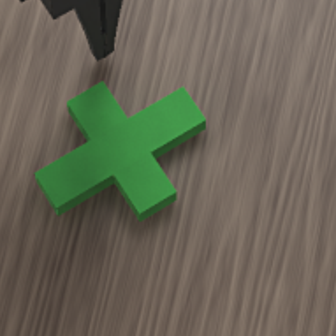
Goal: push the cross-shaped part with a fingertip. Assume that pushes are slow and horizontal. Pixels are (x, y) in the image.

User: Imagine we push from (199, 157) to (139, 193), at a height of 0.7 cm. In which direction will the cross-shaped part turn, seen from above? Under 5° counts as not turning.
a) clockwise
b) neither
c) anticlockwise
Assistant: a
